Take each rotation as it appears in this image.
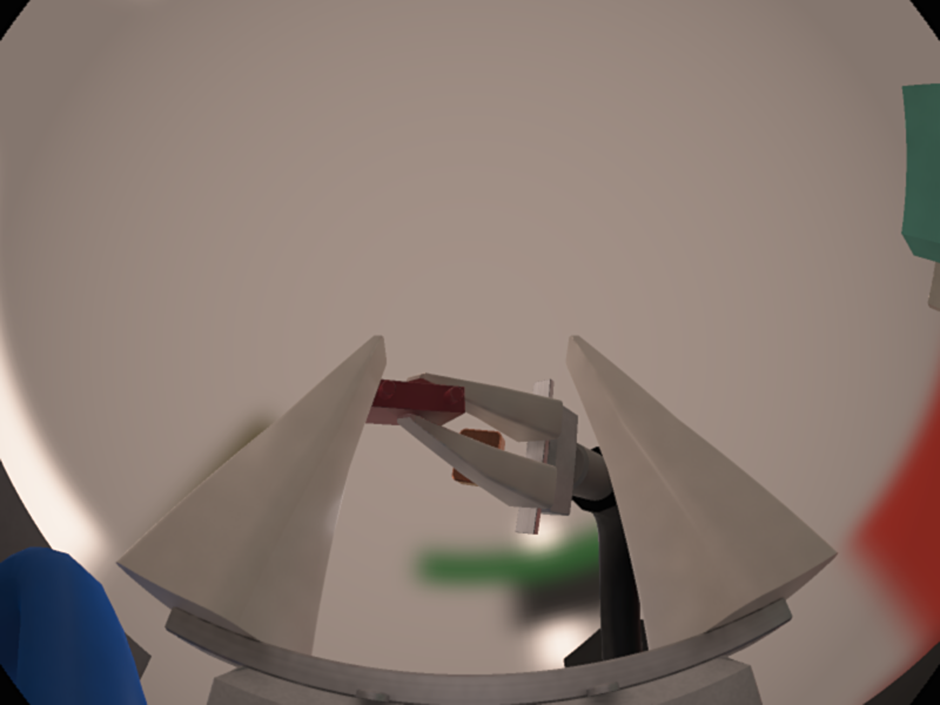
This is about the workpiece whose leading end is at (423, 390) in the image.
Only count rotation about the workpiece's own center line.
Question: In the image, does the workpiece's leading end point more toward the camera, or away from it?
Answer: Toward

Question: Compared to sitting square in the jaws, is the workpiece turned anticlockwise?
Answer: Yes
